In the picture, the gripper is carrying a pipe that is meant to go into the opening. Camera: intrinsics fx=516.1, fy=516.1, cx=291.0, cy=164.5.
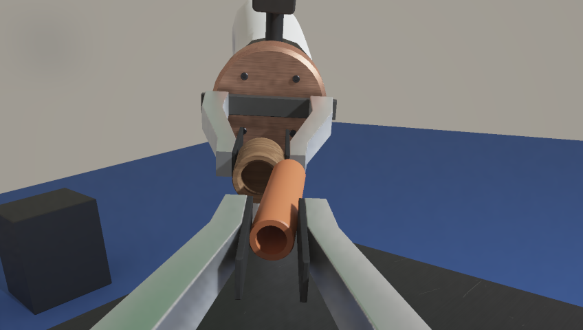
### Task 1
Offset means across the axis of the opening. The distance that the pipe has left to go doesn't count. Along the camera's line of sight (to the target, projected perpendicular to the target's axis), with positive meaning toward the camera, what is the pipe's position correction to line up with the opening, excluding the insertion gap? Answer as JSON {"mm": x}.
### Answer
{"mm": -4.2}
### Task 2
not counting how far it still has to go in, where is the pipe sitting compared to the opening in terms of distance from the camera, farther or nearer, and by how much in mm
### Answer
nearer, 4.2 mm
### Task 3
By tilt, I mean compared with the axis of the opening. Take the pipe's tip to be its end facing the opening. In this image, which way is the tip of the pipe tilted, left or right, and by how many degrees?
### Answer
Right, 5 degrees
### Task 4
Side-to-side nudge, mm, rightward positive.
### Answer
-12.4 mm
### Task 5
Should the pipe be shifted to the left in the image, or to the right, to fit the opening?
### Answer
It should be shifted to the left.
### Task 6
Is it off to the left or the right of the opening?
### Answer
right
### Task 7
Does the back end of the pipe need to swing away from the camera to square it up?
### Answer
Yes
